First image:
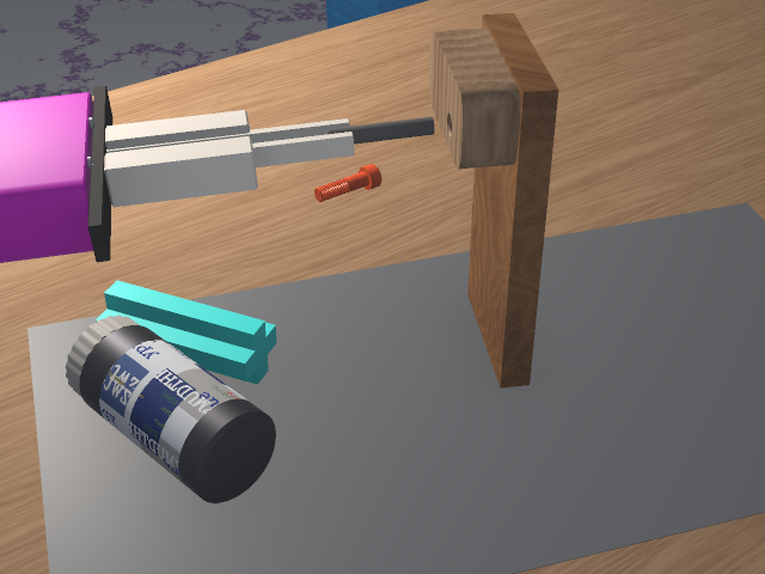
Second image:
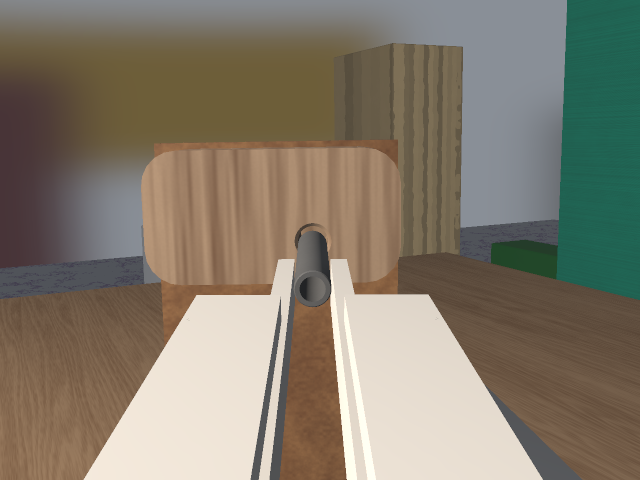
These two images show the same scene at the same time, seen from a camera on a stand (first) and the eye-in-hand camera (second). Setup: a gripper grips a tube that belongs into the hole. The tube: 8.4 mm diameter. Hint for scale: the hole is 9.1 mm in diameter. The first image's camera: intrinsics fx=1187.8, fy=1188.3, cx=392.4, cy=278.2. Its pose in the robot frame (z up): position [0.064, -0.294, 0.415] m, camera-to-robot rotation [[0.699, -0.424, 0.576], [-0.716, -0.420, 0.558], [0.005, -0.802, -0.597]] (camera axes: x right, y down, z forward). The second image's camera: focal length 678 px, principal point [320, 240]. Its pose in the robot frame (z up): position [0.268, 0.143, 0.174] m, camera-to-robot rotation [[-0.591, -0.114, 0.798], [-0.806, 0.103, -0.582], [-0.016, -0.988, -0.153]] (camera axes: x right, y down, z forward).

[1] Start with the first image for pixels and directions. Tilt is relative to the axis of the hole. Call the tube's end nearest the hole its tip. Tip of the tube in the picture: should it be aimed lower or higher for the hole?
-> lower
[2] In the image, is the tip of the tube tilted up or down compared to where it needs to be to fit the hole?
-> up
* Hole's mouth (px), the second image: [313, 241]
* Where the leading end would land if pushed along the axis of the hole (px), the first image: [449, 124]
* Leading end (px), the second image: [312, 244]
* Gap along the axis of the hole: 7.9 mm
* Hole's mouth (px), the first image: [449, 124]
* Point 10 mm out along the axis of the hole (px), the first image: [428, 126]
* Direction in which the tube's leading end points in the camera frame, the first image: [0.98, -0.13, 0.12]
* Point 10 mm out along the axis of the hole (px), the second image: [312, 246]
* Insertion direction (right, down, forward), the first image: [0.99, -0.09, 0.13]
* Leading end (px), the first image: [432, 125]
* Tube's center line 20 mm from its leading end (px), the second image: [312, 260]
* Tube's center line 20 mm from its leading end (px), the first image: [390, 130]
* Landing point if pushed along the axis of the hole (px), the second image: [312, 240]
